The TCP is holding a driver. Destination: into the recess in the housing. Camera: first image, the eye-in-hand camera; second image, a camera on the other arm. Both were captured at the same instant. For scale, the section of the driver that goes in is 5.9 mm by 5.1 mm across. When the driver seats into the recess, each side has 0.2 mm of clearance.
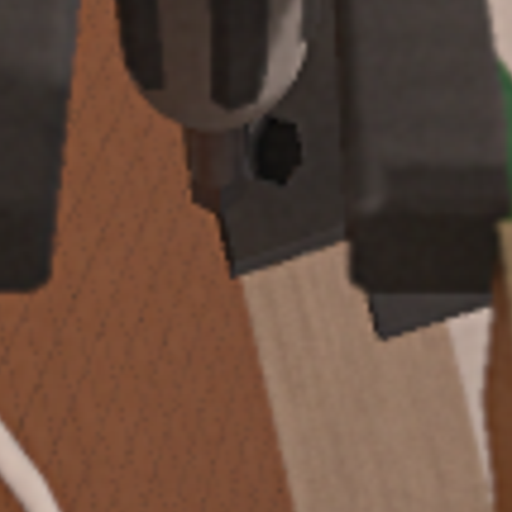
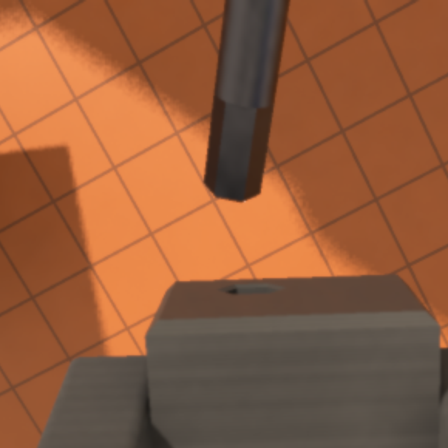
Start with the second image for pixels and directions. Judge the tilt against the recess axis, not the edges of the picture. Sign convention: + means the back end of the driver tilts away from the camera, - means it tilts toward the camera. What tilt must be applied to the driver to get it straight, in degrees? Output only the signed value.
+20
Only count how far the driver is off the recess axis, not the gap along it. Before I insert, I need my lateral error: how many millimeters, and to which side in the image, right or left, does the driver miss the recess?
1.6 mm, left
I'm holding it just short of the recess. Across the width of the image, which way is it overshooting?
To the left.
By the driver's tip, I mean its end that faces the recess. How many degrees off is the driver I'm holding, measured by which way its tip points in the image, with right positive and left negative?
-10°
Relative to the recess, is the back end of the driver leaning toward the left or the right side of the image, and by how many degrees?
Toward the right side, 10 degrees
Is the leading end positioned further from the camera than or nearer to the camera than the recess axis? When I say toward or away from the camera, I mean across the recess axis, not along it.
Further
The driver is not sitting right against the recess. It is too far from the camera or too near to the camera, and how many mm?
Too far from the camera, by 3.7 mm.
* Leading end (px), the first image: (216, 182)
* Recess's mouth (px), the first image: (271, 149)
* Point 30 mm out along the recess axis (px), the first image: (183, 153)
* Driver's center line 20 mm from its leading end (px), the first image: (215, 117)
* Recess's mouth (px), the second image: (251, 288)
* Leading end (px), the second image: (231, 191)
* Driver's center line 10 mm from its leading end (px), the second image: (244, 95)
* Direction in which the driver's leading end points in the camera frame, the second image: [-0.19, 0.78, 0.59]
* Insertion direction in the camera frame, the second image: [0.02, 0.95, 0.32]
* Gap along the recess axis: 9.4 mm
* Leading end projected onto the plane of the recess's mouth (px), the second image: (236, 283)
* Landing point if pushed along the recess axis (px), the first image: (242, 179)
